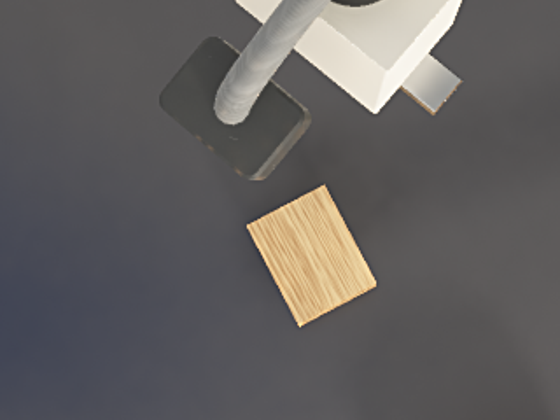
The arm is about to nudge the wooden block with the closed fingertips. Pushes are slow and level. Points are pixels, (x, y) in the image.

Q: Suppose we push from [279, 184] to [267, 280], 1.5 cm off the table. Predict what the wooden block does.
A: It slides, and turns counterclockwise by about 40° (seen from above).
